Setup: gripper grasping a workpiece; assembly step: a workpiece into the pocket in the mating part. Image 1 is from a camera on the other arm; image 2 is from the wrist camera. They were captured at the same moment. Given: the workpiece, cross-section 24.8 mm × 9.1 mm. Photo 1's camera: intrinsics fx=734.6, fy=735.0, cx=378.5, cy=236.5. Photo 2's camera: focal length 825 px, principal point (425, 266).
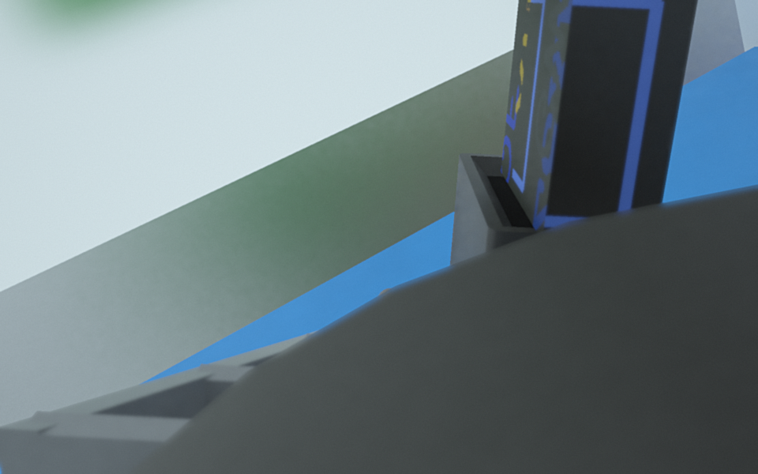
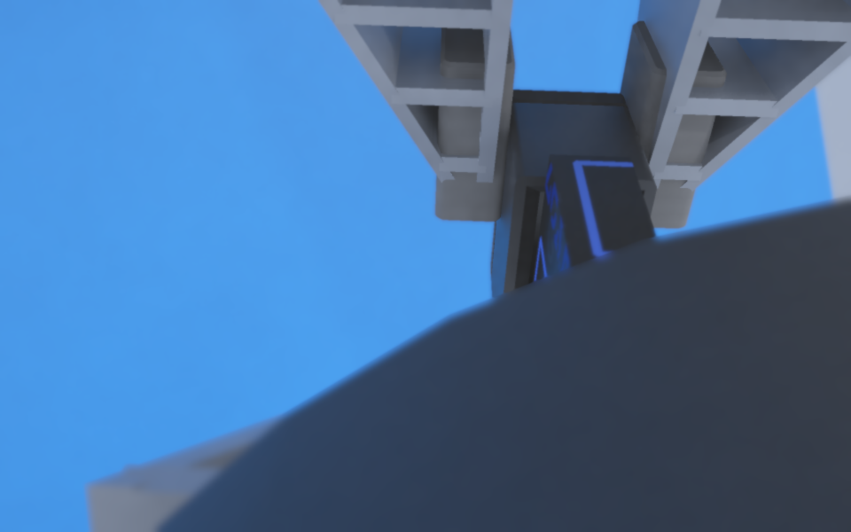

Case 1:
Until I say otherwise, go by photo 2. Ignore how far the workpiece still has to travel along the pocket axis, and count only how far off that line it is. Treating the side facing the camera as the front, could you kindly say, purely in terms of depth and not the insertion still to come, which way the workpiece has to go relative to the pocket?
Toward the back
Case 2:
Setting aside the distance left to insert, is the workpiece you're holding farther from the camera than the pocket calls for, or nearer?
Nearer
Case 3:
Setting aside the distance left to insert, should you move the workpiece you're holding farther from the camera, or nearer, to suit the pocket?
Farther
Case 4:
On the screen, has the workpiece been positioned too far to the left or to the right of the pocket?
It has been positioned too far to the right.
